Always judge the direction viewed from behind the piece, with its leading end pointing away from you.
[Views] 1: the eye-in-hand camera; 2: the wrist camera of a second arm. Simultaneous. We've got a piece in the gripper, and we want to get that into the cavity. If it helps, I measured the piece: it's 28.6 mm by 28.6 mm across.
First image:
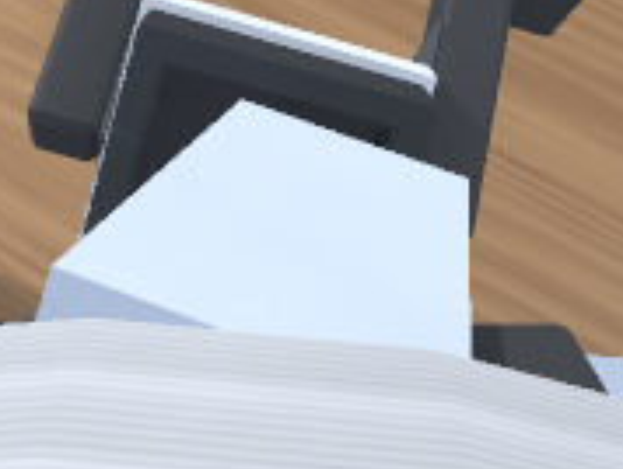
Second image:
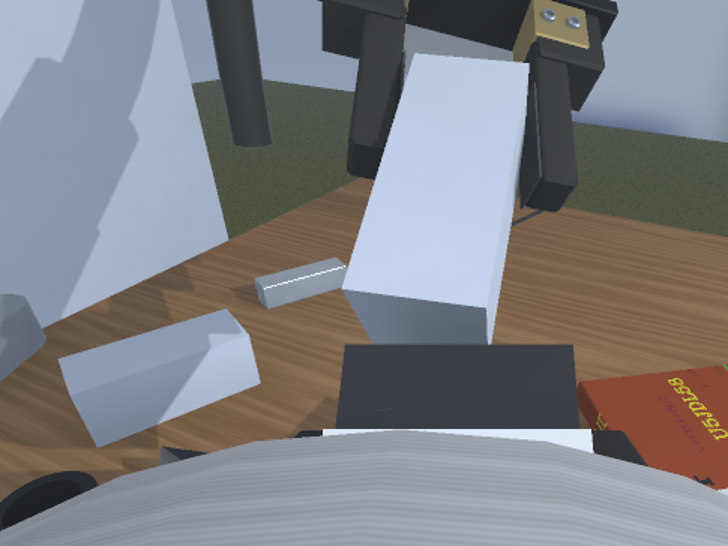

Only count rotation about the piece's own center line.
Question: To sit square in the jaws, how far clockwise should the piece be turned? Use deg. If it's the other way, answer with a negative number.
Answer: -18
